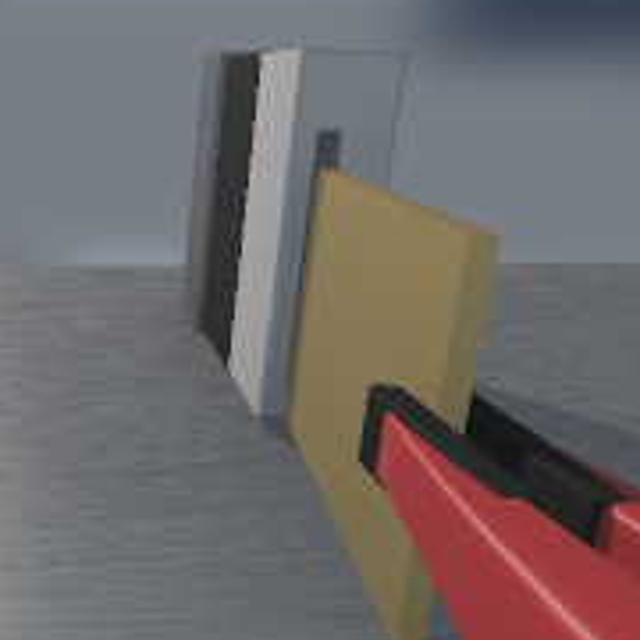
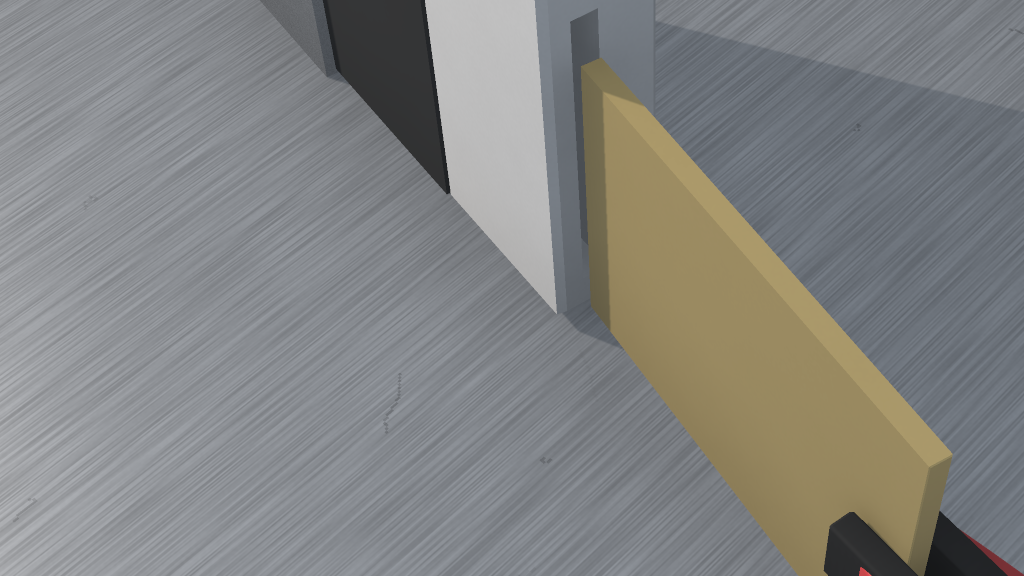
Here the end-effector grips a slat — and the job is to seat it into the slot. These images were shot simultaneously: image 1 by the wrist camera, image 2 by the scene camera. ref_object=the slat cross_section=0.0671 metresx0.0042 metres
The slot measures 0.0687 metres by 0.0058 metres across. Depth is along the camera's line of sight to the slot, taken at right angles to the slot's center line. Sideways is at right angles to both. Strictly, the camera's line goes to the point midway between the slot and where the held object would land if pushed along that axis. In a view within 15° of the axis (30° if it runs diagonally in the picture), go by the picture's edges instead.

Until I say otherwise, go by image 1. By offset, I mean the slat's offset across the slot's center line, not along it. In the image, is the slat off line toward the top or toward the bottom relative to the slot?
Toward the bottom
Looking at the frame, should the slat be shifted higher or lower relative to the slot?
Higher
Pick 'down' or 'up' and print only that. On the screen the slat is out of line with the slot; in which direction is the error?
down
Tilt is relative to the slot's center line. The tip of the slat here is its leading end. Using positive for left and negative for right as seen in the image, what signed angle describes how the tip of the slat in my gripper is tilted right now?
-4°
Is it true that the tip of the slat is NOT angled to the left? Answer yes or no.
yes
